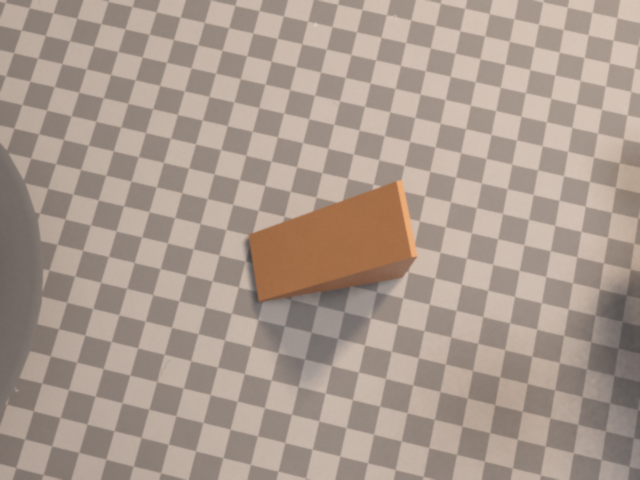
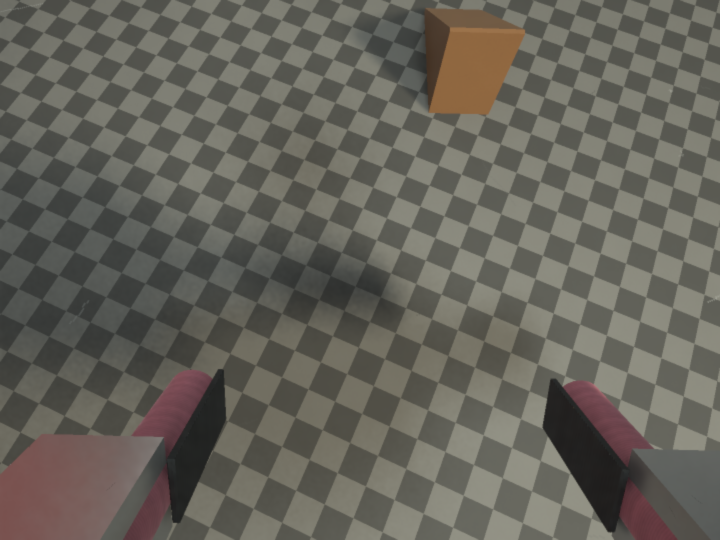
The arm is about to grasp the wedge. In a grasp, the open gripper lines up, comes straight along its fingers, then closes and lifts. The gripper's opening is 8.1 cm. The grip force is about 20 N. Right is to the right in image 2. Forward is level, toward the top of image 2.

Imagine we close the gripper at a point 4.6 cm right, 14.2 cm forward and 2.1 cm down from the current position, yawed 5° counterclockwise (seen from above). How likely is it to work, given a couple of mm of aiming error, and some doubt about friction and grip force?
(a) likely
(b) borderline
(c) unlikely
a
